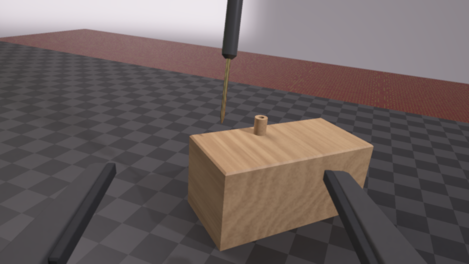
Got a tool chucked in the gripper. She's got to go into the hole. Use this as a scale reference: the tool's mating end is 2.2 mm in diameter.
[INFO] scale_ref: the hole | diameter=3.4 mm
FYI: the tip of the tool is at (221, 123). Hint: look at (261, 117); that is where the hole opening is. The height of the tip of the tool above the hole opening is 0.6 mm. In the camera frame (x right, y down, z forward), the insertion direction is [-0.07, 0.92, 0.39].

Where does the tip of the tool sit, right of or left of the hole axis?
left

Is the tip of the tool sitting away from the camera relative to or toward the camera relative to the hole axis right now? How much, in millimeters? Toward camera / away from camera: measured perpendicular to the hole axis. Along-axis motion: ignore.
toward, 16.1 mm

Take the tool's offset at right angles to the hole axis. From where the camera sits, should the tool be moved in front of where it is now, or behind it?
behind

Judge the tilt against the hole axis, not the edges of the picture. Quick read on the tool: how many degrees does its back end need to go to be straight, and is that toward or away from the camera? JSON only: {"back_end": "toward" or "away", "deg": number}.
{"back_end": "toward", "deg": 17}

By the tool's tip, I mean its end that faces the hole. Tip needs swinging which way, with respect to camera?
Away from the camera.

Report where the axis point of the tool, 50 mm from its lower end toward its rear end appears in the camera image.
(232, 25)

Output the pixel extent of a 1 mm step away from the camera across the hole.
0.6

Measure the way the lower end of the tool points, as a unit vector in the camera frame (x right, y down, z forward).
[-0.11, 0.99, 0.11]

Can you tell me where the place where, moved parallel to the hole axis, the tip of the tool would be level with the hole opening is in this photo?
(221, 124)
